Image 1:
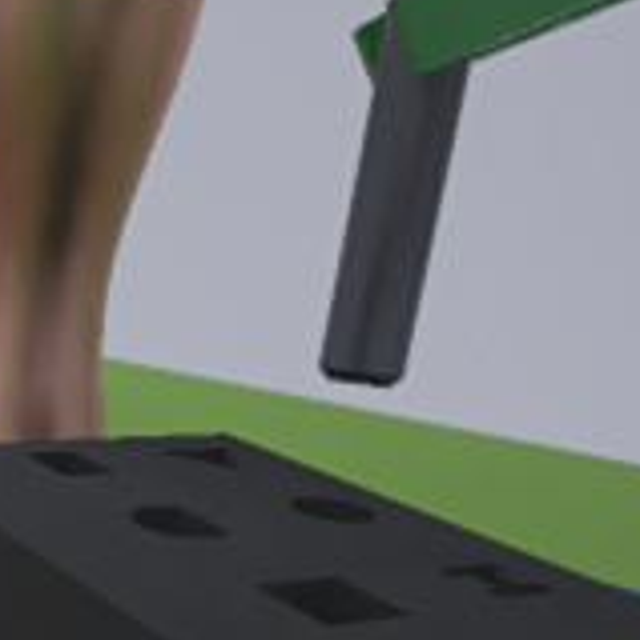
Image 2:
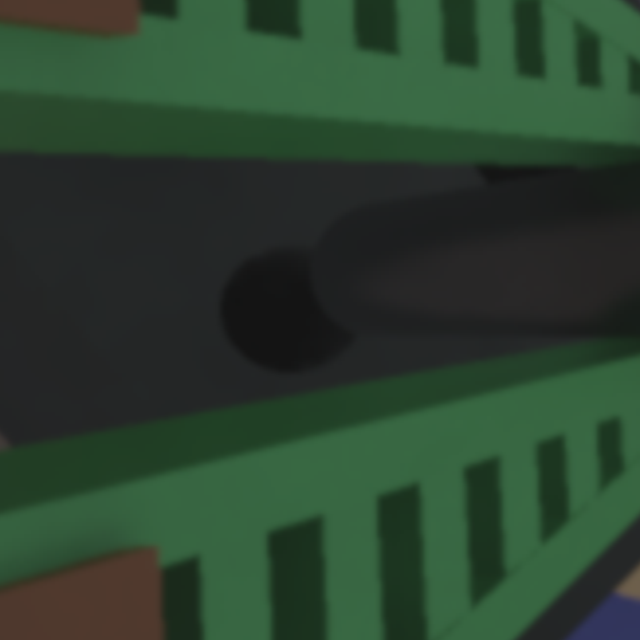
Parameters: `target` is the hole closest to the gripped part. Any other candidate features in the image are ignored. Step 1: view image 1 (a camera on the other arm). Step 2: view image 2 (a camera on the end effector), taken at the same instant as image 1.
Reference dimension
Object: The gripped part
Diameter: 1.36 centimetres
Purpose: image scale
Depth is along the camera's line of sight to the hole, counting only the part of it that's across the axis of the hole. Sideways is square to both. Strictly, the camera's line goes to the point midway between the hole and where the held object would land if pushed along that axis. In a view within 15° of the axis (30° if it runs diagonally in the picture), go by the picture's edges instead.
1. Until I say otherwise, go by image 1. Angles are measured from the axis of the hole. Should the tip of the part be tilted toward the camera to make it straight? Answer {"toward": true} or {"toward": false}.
{"toward": false}
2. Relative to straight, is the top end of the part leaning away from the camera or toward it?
It leans 9 degrees away from the camera.
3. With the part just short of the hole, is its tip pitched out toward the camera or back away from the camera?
Out toward the camera
